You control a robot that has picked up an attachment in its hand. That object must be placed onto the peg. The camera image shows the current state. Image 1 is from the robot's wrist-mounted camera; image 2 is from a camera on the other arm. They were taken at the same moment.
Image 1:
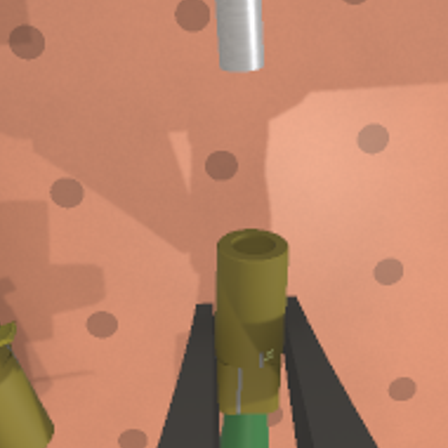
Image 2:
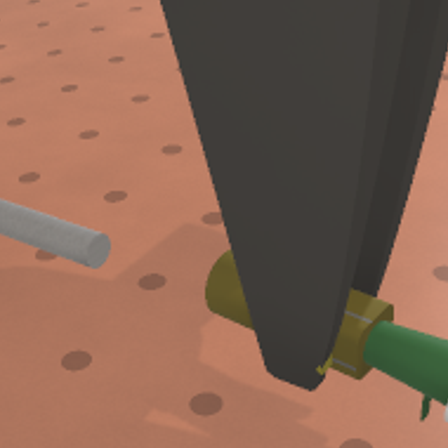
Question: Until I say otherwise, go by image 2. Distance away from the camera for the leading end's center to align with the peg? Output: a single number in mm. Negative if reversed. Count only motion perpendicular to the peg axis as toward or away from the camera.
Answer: 2.3

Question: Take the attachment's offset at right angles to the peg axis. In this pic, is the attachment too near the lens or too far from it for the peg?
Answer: Too near

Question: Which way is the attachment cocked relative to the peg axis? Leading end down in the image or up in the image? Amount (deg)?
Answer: Up, 3°

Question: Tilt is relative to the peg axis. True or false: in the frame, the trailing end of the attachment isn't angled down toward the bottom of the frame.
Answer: False

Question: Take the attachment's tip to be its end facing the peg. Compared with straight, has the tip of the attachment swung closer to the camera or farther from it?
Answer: farther

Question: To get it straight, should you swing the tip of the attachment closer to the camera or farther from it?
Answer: closer
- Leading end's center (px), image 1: (253, 244)
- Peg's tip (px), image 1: (242, 65)
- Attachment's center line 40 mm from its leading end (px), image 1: (244, 442)
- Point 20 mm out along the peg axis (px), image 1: (248, 181)
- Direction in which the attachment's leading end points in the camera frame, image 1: [0.05, -0.95, -0.30]
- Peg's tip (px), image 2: (98, 251)
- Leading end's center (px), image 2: (226, 280)
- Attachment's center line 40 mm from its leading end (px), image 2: (432, 365)
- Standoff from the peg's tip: 29.8 mm
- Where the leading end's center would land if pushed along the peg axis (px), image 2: (96, 236)
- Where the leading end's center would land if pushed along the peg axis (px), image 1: (243, 71)
